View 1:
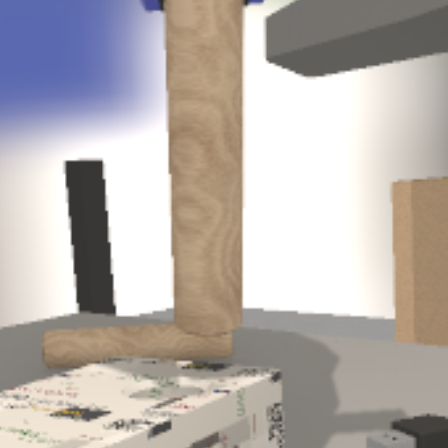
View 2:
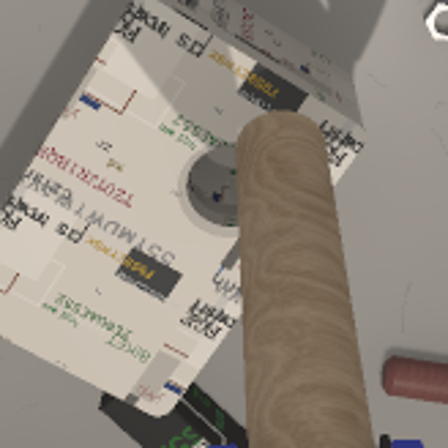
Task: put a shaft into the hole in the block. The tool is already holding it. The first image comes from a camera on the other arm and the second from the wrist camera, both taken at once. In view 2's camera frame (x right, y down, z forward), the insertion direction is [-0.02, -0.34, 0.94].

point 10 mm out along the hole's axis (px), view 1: x=164, y=352
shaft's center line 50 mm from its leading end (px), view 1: x=205, y=155
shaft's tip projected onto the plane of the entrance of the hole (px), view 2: x=280, y=122
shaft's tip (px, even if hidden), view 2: x=280, y=145
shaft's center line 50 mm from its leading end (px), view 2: x=296, y=301
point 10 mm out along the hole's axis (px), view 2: x=228, y=208
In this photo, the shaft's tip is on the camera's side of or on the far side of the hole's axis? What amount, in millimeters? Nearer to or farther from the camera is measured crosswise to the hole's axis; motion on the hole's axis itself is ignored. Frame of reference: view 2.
camera's side, 18 mm
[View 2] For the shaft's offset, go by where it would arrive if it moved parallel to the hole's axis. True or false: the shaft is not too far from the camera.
True
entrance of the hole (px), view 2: x=229, y=190
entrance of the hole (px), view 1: x=166, y=387
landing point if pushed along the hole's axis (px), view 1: x=211, y=371
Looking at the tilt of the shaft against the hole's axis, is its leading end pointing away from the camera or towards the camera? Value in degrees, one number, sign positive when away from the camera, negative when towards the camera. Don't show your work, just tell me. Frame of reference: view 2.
-13.3
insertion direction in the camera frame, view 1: [0.06, 0.98, 0.19]
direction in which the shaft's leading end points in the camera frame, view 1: [0.00, 0.91, 0.41]
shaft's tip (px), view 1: x=208, y=324
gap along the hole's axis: 14 mm
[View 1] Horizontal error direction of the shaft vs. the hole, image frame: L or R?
R
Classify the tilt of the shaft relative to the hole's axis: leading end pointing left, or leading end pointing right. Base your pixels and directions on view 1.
left
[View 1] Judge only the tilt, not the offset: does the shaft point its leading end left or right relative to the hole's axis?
left
